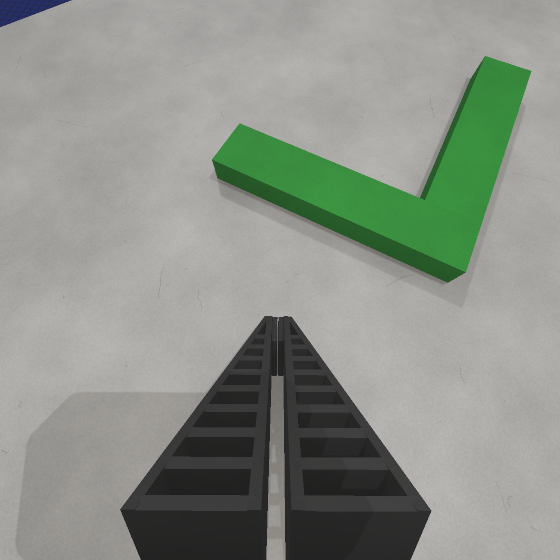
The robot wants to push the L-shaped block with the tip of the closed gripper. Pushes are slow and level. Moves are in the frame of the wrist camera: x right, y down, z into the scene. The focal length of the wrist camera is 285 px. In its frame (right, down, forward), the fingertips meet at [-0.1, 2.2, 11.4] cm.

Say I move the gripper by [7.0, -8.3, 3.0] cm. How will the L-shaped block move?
It slides along with almost no turn.

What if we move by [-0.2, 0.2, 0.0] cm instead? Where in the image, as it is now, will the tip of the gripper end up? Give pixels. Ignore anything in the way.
[273, 339]
